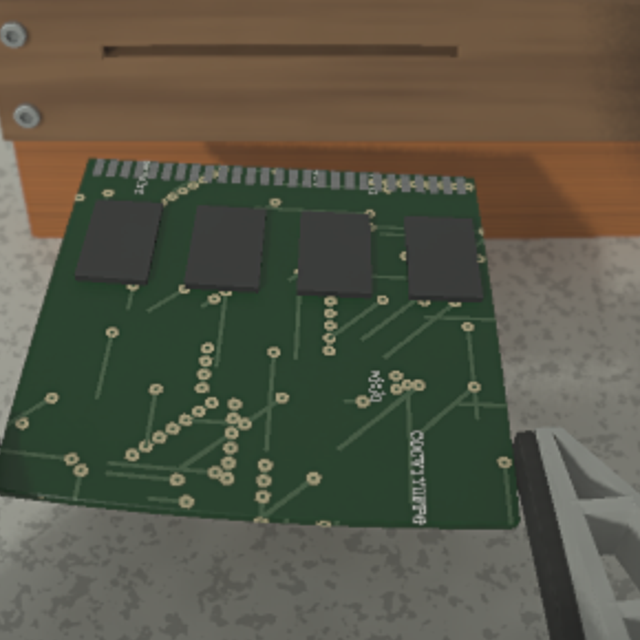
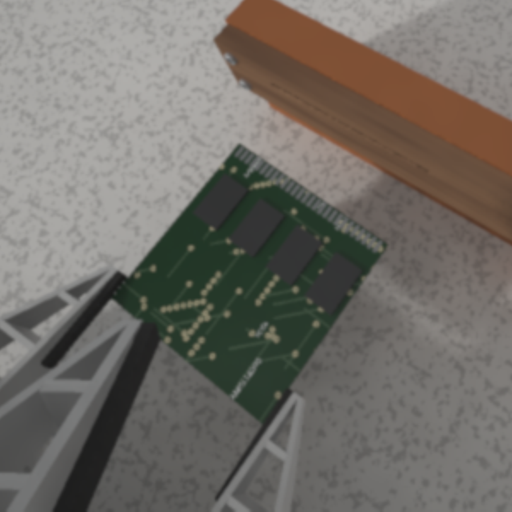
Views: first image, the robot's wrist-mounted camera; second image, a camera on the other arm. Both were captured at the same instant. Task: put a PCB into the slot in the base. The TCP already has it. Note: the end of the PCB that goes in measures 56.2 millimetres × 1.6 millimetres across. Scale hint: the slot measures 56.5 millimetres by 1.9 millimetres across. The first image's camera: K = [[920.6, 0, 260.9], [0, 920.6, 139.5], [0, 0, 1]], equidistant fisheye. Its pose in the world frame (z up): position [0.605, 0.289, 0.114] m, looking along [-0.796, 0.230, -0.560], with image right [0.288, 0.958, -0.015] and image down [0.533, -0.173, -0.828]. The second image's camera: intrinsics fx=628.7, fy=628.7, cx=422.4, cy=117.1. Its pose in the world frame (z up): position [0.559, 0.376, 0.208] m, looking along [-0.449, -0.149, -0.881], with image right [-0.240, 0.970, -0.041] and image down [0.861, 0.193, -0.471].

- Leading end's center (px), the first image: (280, 171)
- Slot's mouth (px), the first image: (280, 51)
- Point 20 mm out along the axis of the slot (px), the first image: (279, 120)
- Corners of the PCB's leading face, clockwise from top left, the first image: (94, 157), (468, 176), (466, 184), (95, 165)
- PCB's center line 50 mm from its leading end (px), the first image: (255, 475)
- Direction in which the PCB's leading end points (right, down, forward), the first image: [0.07, -0.62, 0.78]
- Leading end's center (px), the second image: (311, 192)
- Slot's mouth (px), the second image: (346, 126)
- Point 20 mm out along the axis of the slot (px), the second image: (305, 180)
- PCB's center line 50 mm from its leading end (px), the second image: (197, 341)
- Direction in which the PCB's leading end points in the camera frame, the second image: [0.56, -0.77, 0.30]
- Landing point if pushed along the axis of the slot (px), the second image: (350, 139)
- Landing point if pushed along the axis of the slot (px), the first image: (281, 98)
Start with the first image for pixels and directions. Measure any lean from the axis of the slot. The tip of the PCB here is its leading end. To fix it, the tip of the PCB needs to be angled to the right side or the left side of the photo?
It needs to be angled to the left side.
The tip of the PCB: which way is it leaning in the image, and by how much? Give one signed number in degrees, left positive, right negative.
-2°
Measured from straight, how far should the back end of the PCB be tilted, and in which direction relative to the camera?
5°, toward the camera
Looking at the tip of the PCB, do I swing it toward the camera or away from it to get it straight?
Away
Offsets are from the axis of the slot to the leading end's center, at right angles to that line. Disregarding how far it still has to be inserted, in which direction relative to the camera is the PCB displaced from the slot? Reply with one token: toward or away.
away
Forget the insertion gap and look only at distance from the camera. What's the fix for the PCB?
Move it toward the camera.
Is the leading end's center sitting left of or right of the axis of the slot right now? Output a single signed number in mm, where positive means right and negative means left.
+0.2
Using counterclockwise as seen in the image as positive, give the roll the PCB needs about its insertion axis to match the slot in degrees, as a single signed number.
2
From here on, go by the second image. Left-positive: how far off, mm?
-3.3 mm
